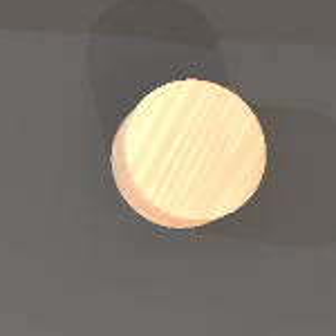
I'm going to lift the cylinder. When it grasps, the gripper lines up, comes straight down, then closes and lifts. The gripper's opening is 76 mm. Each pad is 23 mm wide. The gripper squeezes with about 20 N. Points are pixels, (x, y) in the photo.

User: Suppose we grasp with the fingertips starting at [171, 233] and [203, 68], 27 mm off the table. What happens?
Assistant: It's held firmly, and lifts cleanly.
